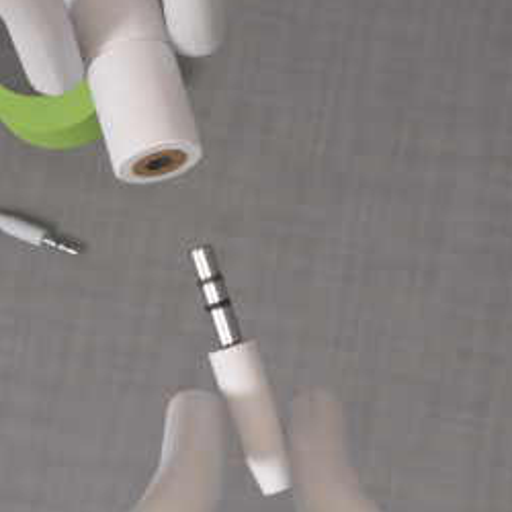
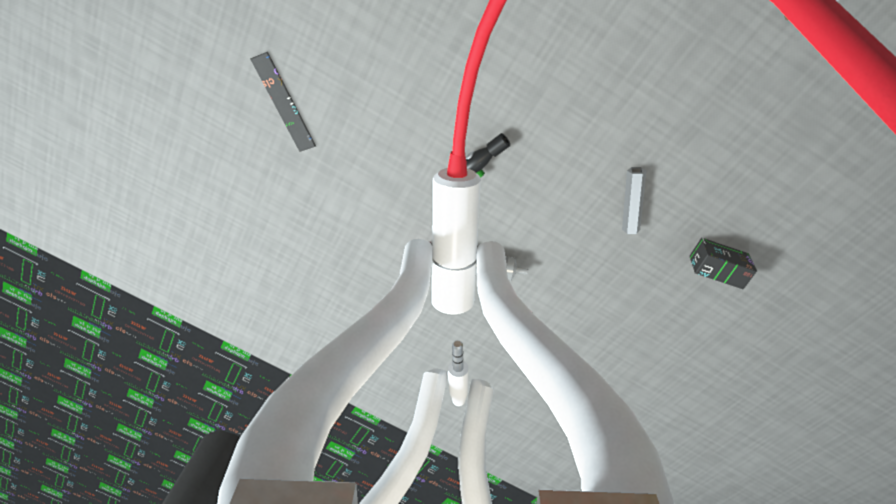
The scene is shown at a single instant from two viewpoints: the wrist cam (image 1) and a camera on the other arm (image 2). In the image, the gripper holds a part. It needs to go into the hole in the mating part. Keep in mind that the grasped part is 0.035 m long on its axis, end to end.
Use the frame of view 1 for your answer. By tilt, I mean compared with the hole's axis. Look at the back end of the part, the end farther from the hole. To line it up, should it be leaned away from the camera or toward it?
Toward it
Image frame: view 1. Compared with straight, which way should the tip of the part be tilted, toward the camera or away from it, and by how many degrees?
Away from the camera, 17°
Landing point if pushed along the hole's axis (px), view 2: [458, 307]
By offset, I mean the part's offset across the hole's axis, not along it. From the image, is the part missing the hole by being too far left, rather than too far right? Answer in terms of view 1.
No
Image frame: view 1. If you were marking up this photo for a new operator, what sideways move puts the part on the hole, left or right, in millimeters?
Left, 1.9 mm
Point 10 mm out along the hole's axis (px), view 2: [452, 328]
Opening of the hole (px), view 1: [159, 163]
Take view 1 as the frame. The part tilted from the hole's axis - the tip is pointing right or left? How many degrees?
Left, 2°
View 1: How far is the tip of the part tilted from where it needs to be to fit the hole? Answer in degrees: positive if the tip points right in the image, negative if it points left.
-2°
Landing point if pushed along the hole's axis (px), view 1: [170, 152]
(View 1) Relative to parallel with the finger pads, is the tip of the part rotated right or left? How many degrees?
Left, 18°
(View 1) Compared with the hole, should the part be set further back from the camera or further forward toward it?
Further back
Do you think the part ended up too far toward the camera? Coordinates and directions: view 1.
Yes
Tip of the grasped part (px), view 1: [198, 246]
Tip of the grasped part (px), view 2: [457, 343]
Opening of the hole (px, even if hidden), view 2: [453, 302]
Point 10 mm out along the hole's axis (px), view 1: [179, 230]
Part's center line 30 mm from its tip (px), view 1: [268, 456]
